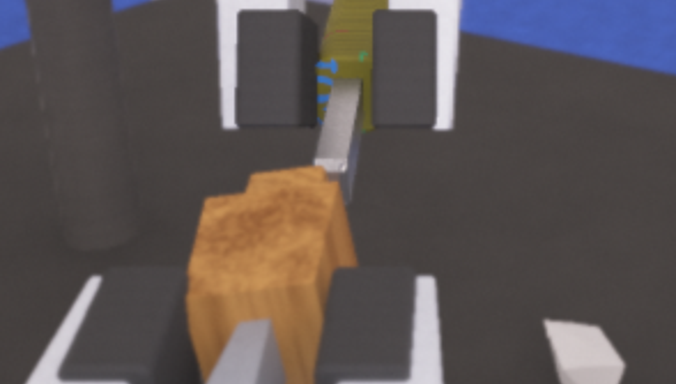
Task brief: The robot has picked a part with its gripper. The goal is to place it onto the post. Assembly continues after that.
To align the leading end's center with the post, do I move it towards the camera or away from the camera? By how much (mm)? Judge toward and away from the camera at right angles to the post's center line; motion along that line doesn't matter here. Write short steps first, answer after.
Leading end at (297, 209), post at (331, 186)
Gap along the axis ≈ 6.8 mm
Pushed straight on, it lands at (304, 178)
Its miss has a component of 2.4 px towards the camera
Scale that way ≈ 7.27 px/mm
Offset = 2.4 / 7.27 = 0.3 mm
So: Away, 0.3 mm

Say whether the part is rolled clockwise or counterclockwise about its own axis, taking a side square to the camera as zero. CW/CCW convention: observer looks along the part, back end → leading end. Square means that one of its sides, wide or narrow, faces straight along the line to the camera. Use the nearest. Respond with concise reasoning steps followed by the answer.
Across its leading end, its midline runs from (260, 214) to (334, 205)
Square to the camera, that would run from (260, 201) to (334, 218)
So it's rolled about 24° counterclockwise
So: Counterclockwise

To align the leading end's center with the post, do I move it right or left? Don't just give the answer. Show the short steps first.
Leading end at (297, 209), post at (331, 186)
Gap along the axis ≈ 6.8 mm
Pushed straight on, it lands at (304, 178)
Its miss has a component of 27.3 px left
Scale that way ≈ 8.43 px/mm
Offset = 27.3 / 8.43 = 3.2 mm
So: Right

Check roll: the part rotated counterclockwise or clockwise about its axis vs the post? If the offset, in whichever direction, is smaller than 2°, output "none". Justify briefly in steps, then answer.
Across its leading end, its midline runs from (260, 214) to (334, 205)
Matched to the post, that would run from (259, 209) to (335, 210)
So it's rolled about 9° counterclockwise
So: Counterclockwise

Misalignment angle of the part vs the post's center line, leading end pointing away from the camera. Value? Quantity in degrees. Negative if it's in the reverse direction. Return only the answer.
0

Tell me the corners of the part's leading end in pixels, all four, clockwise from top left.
(249, 173), (324, 163), (343, 245), (270, 254)

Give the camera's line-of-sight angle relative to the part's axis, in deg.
33°

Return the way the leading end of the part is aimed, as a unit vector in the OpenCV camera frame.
[0.02, -0.37, 0.93]

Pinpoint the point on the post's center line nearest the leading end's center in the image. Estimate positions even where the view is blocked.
(324, 218)

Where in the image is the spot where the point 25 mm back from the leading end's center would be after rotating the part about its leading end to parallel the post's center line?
(261, 354)
